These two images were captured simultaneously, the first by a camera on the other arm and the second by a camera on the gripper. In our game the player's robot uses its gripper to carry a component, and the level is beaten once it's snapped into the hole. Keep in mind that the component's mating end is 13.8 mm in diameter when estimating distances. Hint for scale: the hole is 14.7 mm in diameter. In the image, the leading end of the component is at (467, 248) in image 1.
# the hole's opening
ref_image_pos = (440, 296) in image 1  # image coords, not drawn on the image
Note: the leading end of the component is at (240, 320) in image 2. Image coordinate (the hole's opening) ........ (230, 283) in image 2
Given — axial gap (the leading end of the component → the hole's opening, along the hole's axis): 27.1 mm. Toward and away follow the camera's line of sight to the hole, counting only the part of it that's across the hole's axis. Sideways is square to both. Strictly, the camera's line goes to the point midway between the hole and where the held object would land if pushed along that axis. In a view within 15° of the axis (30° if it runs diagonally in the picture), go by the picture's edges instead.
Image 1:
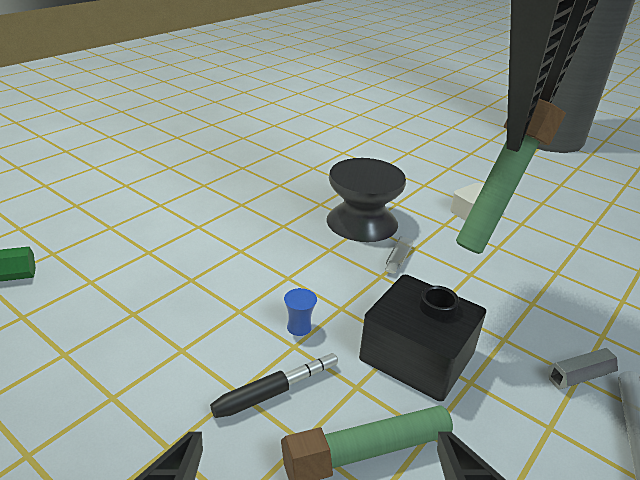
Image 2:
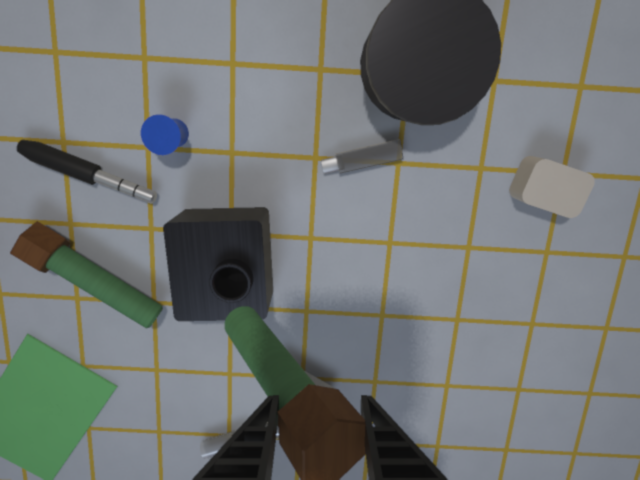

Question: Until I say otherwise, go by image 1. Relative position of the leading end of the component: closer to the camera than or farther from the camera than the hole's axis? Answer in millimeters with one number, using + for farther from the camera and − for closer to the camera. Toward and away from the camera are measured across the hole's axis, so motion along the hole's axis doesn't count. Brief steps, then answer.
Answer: Image 1: tip at (467, 248), hole at (440, 296)
Image 2: tip at (240, 320), hole at (230, 283)
Let g be the gap along the axis, d the offset away from image 1's camera, and s the offset to the right in image 1
s ≈ 7.3 mm
In image 1 it looks 25.6 mm out along the axis: 0.79 g + 0.62 d - 0.01 s = 25.6
In image 2 it looks 11.1 mm out along the axis: 0.4 g - 0.65 d + 0.65 s = 11.1
Solving: g = 27.1 mm, d = 6.9 mm
Answer: 6.9
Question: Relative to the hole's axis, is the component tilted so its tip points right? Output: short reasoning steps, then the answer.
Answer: Tip at (467, 248)
50 mm back along its center line: (517, 152)
If it were straight, that would be at (491, 153)
The difference has a component of 26.5 px right
At about 2.34 px/mm, that's 26.5 / 2.34 = 11.3 mm
Its tail end leans asin(11.3 / 50) = 13° that way, so its tip points left
Answer: No
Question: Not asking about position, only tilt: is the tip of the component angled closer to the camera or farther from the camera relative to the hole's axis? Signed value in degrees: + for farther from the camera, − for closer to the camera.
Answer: -27
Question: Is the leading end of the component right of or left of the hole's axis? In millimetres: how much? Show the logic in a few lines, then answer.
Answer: Tip at (467, 248), hole at (440, 296)
Gap along the axis ≈ 27.1 mm
Pushed straight in, it lands at (457, 292)
Its miss has a component of 15.0 px right
Scale that way ≈ 2.05 px/mm
Offset = 15.0 / 2.05 = 7.3 mm
Answer: Right, 7.3 mm
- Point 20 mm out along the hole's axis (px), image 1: (447, 264)
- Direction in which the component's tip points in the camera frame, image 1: [-0.40, 0.89, 0.20]
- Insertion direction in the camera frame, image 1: [-0.06, 0.82, 0.57]
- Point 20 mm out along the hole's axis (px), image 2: (220, 301)
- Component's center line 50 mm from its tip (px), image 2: (296, 398)
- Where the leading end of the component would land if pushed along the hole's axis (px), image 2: (250, 294)
